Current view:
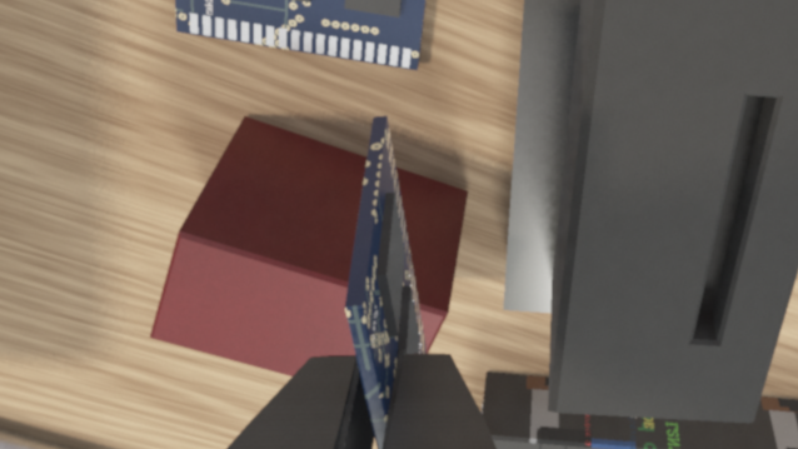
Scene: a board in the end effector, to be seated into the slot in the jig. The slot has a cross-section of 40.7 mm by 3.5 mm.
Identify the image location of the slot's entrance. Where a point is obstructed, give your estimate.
(731, 231)

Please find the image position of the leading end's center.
(402, 240)

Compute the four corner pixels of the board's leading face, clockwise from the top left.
(373, 116), (387, 115), (426, 344), (414, 346)

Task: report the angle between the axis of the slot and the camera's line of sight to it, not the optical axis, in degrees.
41.7 degrees

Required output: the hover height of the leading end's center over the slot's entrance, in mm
0.4 mm

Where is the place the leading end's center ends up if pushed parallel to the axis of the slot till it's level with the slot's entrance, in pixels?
(402, 238)

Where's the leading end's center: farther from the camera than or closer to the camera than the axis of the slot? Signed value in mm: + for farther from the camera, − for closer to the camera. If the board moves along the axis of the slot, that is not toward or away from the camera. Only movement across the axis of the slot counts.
1.5

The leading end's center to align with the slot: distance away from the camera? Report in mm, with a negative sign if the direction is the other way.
-1.5

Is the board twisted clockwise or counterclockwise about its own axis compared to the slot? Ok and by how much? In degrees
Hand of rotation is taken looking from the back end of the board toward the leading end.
Counterclockwise, 6.8 degrees

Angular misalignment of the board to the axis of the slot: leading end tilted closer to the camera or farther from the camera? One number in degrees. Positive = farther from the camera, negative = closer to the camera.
-0.3

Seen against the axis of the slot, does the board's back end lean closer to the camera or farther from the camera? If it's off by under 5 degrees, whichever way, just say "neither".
neither

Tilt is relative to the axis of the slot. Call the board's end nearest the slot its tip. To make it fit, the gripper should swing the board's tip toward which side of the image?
Right

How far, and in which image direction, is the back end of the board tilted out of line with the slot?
6.1° to the right
